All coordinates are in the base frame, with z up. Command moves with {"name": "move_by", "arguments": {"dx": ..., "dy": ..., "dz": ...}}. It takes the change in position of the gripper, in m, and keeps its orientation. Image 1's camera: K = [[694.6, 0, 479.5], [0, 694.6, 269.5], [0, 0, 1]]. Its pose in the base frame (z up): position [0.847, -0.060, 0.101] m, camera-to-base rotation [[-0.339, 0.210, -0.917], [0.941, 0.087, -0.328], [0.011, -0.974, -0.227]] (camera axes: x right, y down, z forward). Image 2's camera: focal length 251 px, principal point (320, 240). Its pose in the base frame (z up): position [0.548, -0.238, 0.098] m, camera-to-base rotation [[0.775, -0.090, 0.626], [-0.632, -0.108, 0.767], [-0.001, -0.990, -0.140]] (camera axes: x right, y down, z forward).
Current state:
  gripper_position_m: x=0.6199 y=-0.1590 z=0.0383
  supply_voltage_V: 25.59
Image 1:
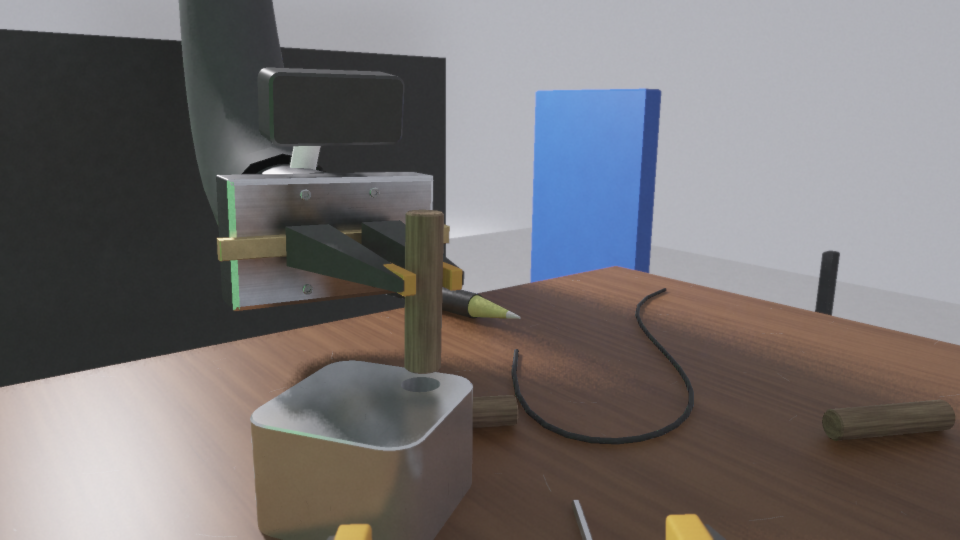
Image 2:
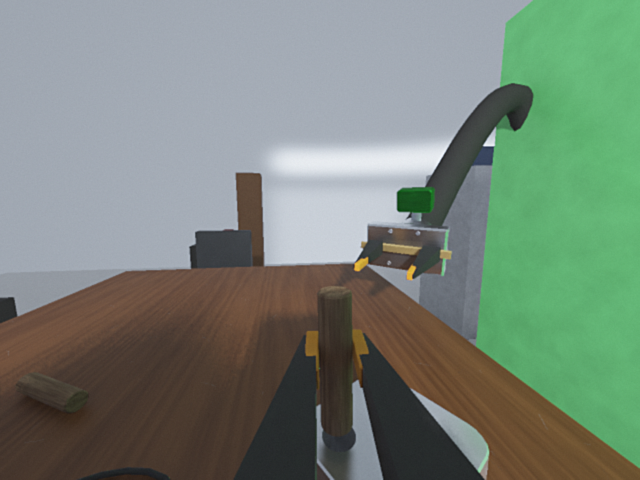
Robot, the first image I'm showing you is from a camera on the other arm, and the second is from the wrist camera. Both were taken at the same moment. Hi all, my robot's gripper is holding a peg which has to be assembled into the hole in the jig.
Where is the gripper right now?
x=0.6199 y=-0.1590 z=0.0383
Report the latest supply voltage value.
25.59 V
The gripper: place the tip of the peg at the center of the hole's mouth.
{"name": "move_by", "arguments": {"dx": 0.0010, "dy": -0.0004, "dz": -0.0064}}
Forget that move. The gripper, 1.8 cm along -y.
{"name": "move_by", "arguments": {"dx": 0.0000, "dy": -0.0180, "dz": 0.0000}}
